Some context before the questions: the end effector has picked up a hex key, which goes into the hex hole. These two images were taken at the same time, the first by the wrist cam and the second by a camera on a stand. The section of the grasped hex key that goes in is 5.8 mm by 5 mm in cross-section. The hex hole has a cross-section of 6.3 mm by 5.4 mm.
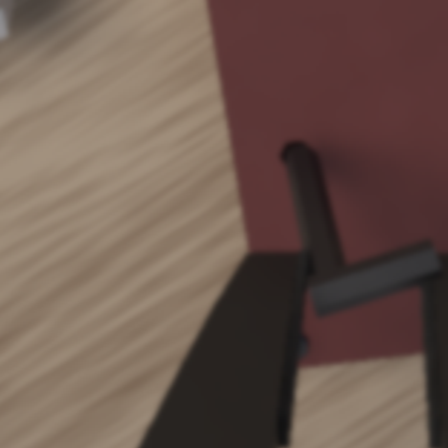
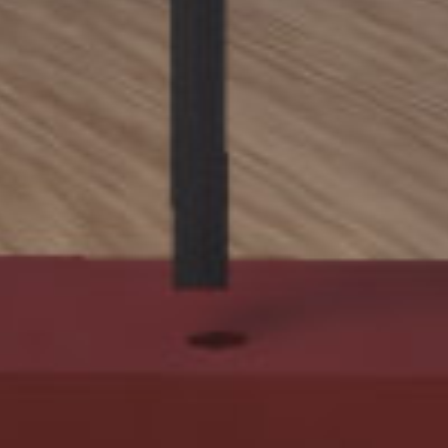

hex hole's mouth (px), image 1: (296, 155)
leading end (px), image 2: (200, 287)
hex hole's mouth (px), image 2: (217, 340)

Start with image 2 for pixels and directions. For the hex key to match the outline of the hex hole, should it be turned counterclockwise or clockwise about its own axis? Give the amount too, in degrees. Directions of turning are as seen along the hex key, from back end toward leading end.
clockwise, 7.3 degrees
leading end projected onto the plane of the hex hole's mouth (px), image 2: (202, 336)

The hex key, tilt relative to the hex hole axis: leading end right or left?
left
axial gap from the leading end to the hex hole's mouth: 0.5 cm
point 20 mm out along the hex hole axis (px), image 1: (288, 211)
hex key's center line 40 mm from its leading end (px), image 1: (329, 279)
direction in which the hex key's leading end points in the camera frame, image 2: [-0.02, 0.98, 0.20]

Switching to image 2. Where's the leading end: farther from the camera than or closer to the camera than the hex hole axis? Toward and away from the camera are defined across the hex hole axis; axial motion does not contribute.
farther

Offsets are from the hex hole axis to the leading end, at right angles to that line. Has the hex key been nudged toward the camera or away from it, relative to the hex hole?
Away from it

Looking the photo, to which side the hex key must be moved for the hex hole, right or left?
Right

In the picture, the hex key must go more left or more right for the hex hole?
More right

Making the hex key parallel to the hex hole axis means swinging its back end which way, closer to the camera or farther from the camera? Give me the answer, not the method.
closer

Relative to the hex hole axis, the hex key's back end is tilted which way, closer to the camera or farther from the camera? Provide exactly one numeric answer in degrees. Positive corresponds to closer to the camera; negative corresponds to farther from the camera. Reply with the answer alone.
-8.9
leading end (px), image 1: (301, 157)
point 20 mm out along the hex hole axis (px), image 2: (209, 123)
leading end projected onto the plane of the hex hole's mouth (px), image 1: (303, 145)
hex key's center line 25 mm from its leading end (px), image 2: (197, 8)
